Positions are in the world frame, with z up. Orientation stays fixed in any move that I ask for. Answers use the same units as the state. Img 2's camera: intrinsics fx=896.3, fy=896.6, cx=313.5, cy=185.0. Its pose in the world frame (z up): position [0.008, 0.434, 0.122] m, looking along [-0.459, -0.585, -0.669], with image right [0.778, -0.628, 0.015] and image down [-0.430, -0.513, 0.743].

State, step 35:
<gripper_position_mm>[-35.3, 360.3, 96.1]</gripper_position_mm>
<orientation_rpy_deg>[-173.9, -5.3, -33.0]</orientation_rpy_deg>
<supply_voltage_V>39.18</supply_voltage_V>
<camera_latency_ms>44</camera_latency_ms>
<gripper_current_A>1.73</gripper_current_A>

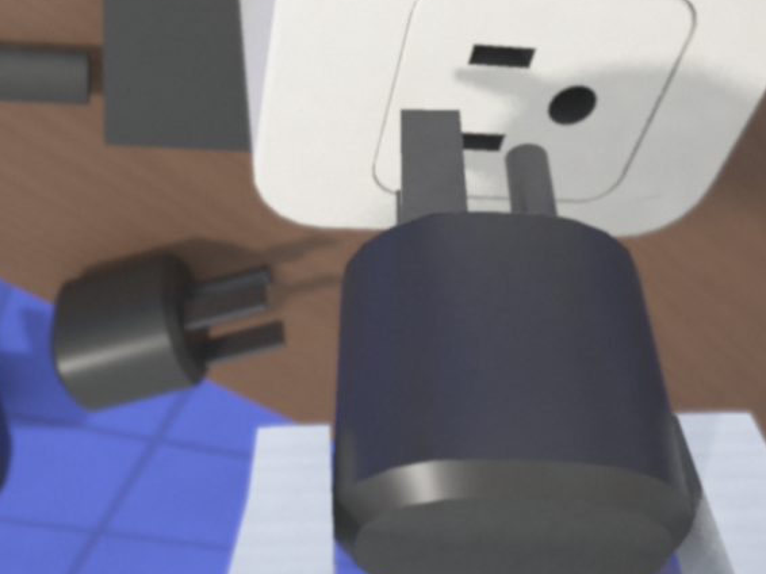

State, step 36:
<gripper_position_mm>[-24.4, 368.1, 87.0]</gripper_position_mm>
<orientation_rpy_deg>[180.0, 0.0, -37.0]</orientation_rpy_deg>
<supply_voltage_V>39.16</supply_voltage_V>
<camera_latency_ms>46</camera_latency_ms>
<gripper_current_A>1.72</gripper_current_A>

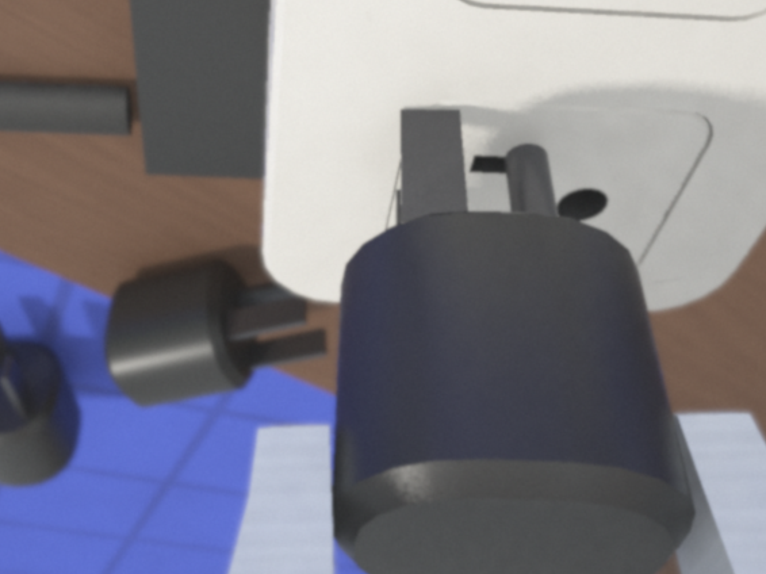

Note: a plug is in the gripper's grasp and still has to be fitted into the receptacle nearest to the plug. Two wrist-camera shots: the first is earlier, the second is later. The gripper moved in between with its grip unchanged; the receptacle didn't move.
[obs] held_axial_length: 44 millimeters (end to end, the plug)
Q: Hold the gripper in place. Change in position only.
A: [0.0, 0.0, 0.0]
